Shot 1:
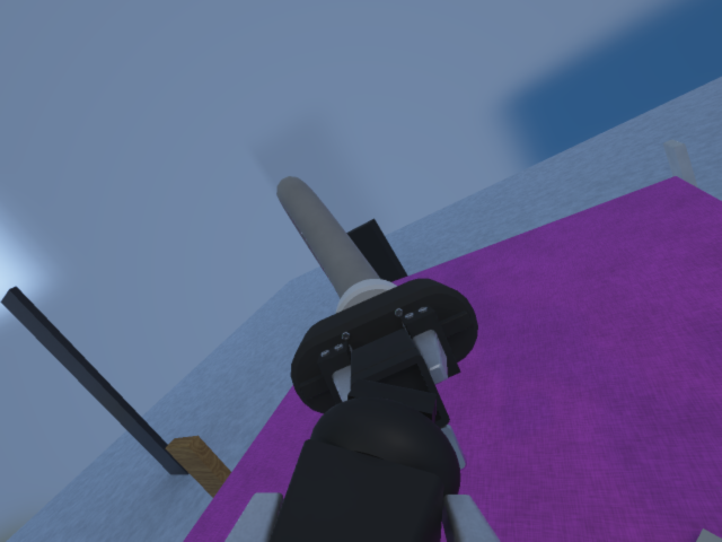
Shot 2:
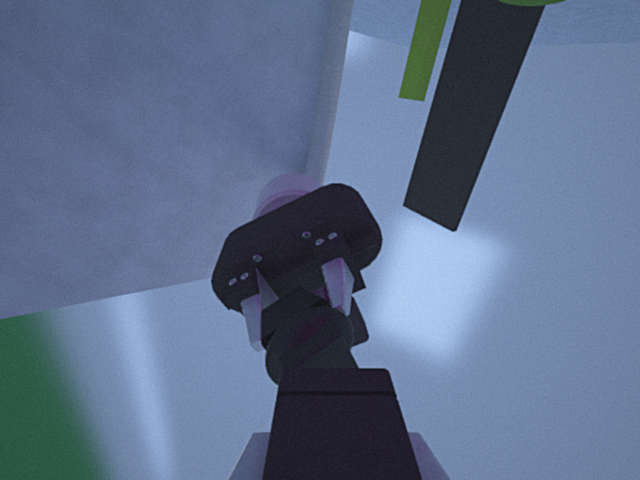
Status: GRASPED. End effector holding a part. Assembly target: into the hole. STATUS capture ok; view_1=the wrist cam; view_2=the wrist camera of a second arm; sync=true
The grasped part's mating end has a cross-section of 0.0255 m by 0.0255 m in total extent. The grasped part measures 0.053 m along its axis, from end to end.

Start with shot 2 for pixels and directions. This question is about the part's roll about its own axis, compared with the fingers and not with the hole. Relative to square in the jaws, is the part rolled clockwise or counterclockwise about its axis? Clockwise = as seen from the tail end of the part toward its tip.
Counterclockwise
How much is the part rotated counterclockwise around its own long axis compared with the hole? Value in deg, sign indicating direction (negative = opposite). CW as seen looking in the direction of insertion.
-25
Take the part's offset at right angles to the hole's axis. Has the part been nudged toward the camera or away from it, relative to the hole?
Away from it
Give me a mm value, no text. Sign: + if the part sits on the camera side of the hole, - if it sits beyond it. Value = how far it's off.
-9
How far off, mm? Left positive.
2 mm
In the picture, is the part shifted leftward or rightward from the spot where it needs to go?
It's shifted leftward.
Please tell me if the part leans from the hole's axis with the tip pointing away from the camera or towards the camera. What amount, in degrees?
2° away
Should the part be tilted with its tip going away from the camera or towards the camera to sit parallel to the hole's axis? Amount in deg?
2° towards
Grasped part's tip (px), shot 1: (396, 418)
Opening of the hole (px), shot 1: (400, 404)
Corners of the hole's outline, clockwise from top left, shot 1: (358, 389), (417, 363), (441, 419), (384, 444)
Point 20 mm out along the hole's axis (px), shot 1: (409, 432)
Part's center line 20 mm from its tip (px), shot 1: (377, 466)
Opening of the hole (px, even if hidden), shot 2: (334, 410)
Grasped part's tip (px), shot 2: (327, 373)
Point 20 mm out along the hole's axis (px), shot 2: (331, 363)
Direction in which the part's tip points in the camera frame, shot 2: [0.41, 0.29, -0.86]
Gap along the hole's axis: 25 mm
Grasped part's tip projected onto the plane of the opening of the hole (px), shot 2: (329, 433)
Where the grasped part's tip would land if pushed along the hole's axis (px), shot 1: (387, 385)
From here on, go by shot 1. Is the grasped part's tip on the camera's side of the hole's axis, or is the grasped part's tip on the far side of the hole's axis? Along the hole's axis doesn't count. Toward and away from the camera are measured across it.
Camera's side
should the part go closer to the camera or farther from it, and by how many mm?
farther from the camera, 9 mm
